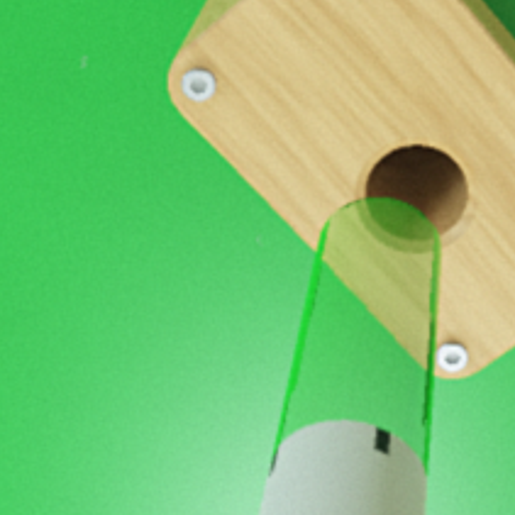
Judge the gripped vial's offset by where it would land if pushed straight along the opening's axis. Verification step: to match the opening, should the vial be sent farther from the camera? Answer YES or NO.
YES
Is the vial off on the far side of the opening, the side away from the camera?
No
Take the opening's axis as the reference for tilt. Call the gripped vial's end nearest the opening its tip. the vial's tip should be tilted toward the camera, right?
no
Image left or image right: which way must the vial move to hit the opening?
Image right
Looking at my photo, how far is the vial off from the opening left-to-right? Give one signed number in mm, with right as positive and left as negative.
-5.8 mm
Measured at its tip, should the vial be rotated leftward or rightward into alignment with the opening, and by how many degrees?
Leftward, 6°
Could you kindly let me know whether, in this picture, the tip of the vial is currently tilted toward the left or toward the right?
The tip is tilted toward the right.
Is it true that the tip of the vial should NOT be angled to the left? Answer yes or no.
no
